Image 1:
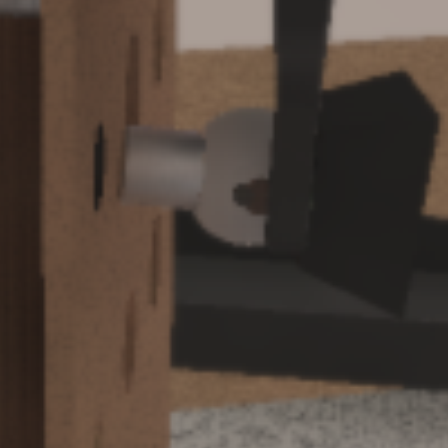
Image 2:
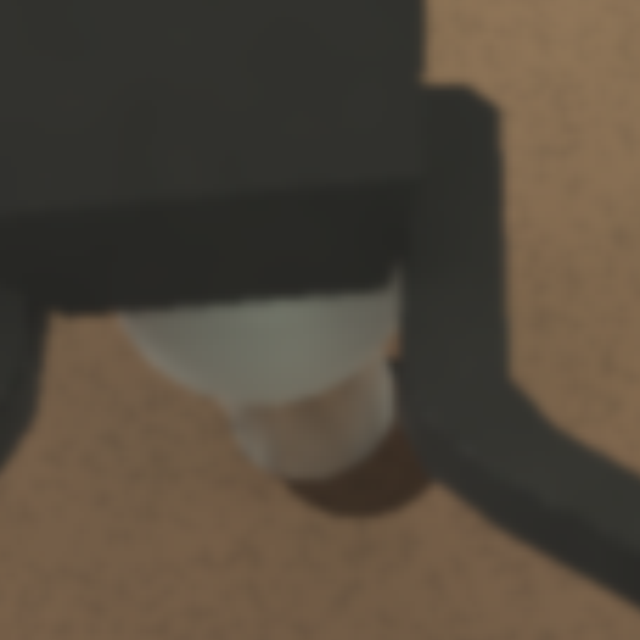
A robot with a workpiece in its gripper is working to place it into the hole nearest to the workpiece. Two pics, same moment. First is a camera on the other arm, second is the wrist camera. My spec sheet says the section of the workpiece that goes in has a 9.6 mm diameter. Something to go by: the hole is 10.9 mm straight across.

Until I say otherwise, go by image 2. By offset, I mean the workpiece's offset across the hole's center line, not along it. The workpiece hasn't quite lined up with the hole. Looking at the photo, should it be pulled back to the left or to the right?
It should be pulled back to the right.
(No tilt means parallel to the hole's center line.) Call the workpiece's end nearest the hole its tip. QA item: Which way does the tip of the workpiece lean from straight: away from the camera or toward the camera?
The tip leans 7° toward the camera.
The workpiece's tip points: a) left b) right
b
